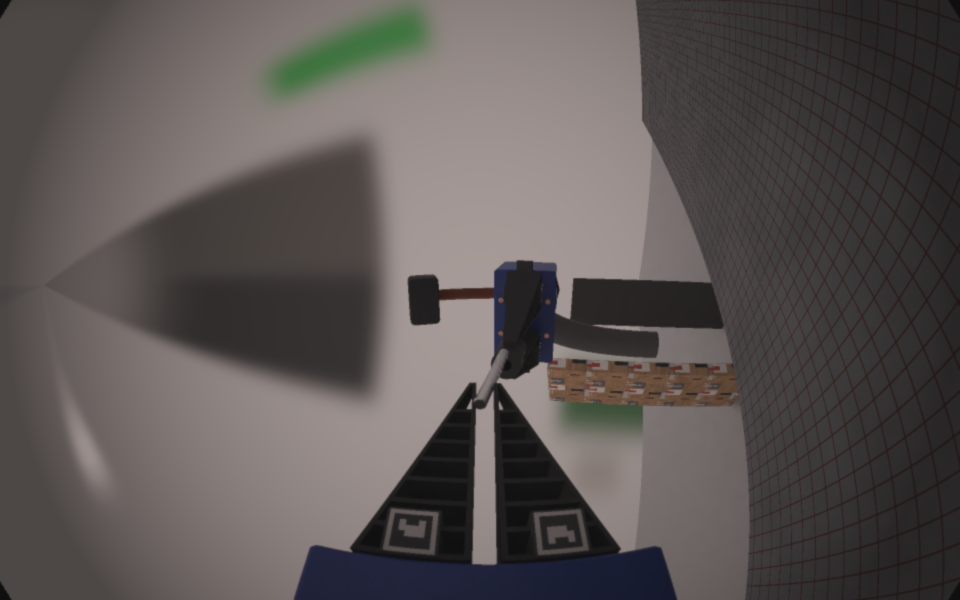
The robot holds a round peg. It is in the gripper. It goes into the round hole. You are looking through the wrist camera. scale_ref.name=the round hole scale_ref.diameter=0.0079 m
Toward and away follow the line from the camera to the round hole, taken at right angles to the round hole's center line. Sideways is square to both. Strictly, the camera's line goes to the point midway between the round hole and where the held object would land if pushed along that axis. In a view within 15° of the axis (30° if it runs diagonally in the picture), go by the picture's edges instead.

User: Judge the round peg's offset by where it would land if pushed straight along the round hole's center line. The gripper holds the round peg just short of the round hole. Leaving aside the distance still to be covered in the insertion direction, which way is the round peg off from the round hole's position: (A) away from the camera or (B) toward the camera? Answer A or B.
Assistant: B
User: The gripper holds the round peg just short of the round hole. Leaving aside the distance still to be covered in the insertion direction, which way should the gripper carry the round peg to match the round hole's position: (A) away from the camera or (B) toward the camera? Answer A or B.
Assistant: A
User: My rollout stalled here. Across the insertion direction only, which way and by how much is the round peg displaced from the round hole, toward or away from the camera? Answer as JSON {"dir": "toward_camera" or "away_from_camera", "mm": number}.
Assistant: {"dir": "toward_camera", "mm": 8.0}
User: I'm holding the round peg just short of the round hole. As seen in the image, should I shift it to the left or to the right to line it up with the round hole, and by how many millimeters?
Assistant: To the right, 4.3 mm
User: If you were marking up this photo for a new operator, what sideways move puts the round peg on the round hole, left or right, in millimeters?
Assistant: Right, 4.3 mm
